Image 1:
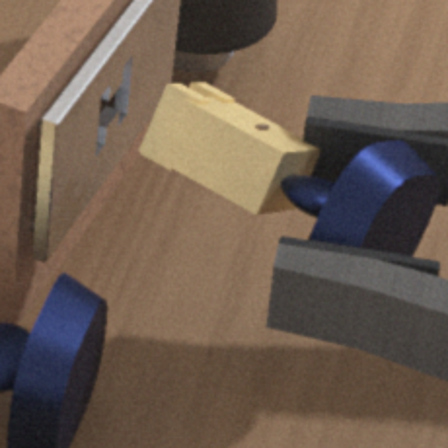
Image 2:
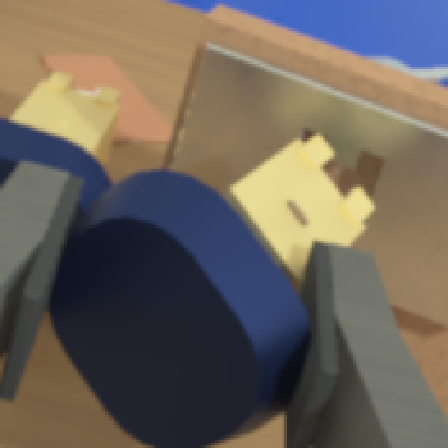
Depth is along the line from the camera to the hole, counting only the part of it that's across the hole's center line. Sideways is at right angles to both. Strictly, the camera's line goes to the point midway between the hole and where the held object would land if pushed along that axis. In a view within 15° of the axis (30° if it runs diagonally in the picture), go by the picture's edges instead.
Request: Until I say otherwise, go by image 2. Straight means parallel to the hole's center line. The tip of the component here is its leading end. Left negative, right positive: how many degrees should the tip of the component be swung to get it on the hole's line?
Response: -12°

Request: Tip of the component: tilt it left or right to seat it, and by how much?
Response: Left by 12°

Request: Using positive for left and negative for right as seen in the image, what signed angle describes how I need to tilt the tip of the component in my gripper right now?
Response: 12°

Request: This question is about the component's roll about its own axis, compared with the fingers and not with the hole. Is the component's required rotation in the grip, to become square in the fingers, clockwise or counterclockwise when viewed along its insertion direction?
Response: Counterclockwise

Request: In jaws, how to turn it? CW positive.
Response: -29°

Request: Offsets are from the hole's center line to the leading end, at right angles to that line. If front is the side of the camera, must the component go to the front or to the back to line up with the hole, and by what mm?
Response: To the back, 3.1 mm.

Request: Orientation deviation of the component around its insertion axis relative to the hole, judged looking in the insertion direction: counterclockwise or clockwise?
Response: clockwise

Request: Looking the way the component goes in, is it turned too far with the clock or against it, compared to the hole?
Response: With it

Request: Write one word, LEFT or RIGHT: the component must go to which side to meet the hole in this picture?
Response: RIGHT

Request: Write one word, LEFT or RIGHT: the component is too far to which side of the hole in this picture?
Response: LEFT

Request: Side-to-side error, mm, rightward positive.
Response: -1.5 mm
